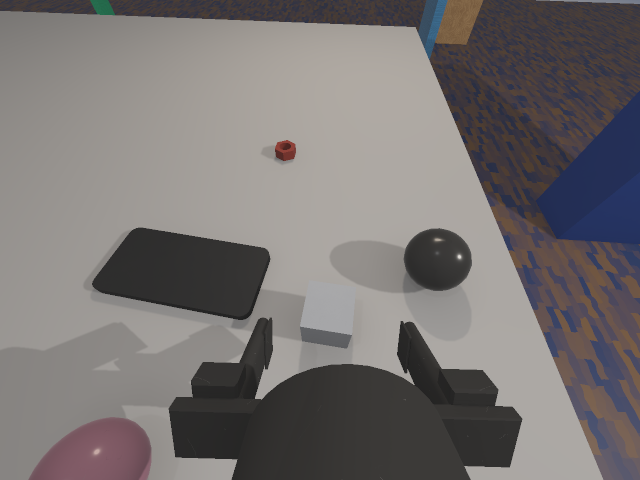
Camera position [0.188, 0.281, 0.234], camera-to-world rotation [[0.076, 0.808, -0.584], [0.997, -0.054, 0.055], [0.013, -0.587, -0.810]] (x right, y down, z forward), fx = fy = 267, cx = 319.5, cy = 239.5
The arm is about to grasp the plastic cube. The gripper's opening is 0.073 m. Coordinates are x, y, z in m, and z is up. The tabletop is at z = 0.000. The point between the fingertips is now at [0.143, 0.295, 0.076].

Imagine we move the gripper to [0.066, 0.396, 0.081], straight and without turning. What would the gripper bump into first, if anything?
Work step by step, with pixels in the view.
Path of the gripper's tip: [335, 336] to [457, 220]
Height above the table: 0.076 m to 0.081 m
Nothing is in the way.
Answer: Nothing
